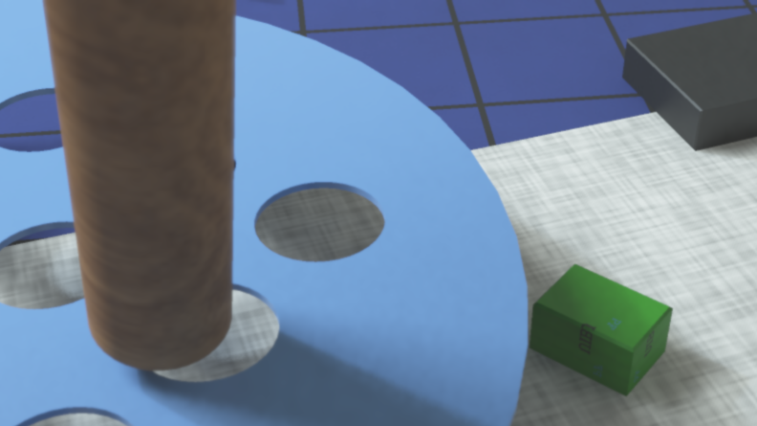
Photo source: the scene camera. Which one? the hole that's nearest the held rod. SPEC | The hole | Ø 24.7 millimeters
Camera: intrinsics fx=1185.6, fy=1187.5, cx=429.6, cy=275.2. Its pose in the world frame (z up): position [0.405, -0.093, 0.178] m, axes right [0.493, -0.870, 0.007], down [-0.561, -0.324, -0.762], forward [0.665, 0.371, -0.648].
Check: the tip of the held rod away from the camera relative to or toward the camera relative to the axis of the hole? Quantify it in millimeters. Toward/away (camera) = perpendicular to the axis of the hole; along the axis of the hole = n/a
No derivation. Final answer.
0.6 mm toward
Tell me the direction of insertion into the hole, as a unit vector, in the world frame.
[0.00, 0.00, -1.00]
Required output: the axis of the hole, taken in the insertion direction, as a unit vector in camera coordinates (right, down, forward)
[-0.01, 0.76, 0.65]
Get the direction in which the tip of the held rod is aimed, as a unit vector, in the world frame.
[0.08, 0.19, -0.98]
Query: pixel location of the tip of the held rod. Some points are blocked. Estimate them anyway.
(161, 320)
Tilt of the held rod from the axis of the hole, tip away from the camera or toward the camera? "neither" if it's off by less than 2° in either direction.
Away
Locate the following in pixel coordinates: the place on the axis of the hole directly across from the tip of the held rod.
(202, 310)
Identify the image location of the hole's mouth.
(205, 329)
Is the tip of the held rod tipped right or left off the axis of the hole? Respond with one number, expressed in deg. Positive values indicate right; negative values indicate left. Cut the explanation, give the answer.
-4
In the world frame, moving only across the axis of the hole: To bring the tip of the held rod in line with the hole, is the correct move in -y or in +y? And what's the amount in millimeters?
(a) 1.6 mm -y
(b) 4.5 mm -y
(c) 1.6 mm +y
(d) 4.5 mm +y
b
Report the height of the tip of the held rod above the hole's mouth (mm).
4.3
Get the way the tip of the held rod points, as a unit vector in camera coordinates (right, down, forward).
[-0.13, 0.63, 0.76]
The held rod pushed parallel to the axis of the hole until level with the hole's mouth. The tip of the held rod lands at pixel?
(164, 339)
